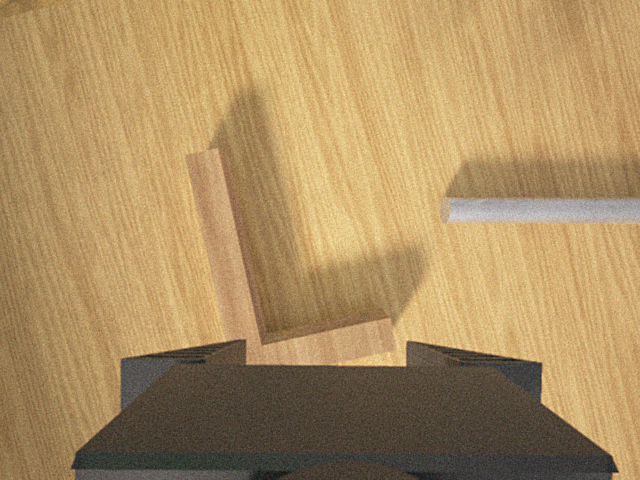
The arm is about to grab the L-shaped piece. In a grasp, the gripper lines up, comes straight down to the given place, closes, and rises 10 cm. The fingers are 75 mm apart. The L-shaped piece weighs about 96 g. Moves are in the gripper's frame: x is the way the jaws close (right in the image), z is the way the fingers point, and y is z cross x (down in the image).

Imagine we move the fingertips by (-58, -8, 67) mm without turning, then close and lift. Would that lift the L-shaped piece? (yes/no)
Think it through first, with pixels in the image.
Open fingertips: (182, 302) and (294, 304)
Their height above the table: 31 mm
Way in: clear.
Between the pads: nothing. They close 4 mm short of it.
Answer: no
